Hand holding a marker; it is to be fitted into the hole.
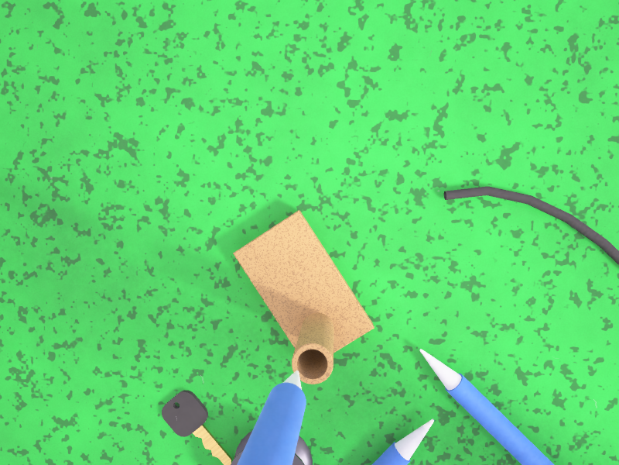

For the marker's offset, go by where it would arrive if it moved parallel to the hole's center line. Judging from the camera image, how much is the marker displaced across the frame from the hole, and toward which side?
6 mm toward the left
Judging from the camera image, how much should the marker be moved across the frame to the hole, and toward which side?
6 mm toward the right
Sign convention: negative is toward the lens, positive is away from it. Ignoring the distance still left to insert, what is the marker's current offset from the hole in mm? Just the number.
-1
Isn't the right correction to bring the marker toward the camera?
No
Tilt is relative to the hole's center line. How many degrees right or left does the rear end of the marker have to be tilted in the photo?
2° right.
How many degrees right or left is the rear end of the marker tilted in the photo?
2° left.
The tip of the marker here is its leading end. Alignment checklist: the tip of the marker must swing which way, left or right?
left
